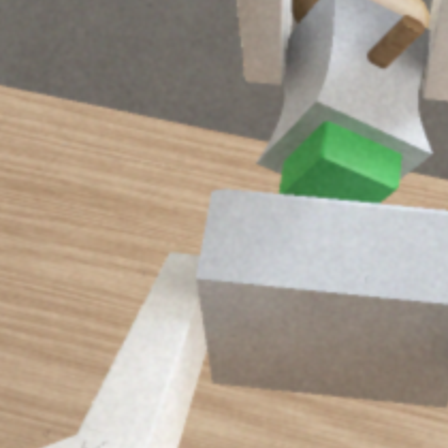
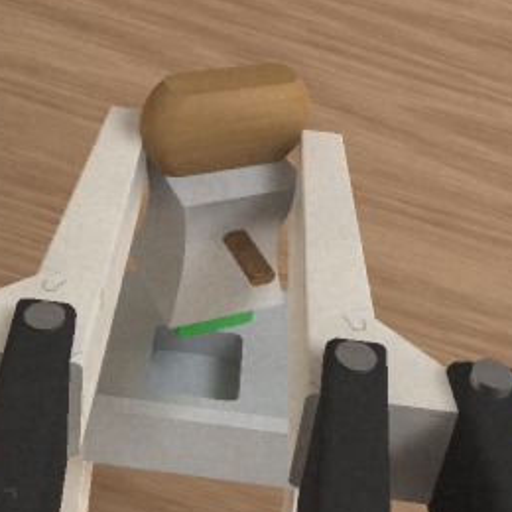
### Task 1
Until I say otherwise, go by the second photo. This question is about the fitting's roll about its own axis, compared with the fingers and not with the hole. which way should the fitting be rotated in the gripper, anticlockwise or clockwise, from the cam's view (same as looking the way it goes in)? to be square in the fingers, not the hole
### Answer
clockwise
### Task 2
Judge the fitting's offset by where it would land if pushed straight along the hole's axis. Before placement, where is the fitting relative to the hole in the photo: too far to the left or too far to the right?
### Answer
It's too far to the left.
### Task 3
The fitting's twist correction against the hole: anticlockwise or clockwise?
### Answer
The twist correction is clockwise.
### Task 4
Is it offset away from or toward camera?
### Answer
Away
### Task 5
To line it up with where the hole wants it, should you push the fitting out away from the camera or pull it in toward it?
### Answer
Pull in
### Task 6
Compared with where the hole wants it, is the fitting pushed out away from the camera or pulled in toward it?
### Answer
Pushed out
